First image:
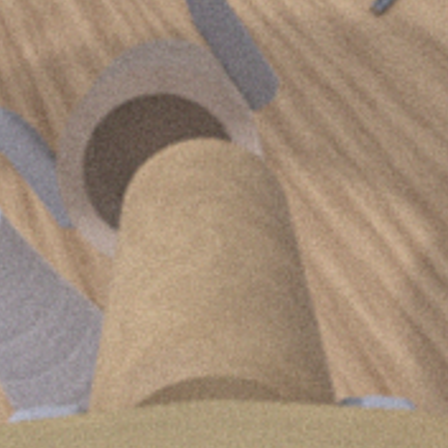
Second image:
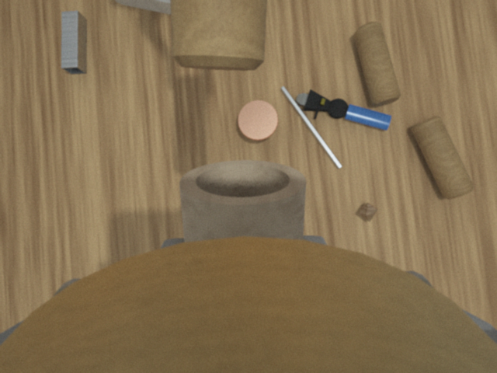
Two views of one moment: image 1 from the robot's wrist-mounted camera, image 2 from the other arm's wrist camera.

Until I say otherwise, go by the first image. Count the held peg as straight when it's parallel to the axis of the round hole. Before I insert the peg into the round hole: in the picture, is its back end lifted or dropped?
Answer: Dropped
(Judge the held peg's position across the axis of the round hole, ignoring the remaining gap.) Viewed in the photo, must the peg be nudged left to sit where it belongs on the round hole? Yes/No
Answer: Yes
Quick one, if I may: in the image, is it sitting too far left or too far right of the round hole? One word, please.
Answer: right
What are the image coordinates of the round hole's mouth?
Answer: (160, 170)
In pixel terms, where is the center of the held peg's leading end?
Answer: (205, 214)
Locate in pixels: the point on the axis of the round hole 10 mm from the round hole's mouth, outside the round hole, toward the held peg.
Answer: (158, 184)
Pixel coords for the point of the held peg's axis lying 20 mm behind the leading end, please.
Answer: (207, 272)
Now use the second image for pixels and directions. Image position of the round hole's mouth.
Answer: (242, 178)
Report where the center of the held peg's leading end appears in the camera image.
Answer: (218, 68)
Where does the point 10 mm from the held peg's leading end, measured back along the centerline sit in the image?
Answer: (219, 22)
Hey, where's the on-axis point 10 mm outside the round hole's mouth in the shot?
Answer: (242, 140)
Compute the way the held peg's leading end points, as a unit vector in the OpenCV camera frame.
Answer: [-0.04, 0.96, 0.28]
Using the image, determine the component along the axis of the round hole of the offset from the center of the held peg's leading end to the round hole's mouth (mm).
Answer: 26.8
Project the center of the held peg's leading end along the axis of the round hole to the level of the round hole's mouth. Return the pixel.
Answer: (222, 173)
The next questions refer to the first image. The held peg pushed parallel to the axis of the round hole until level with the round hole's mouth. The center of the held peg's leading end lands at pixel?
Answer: (204, 174)
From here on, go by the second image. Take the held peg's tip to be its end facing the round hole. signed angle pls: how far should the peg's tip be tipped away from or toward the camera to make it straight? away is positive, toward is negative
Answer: +5°
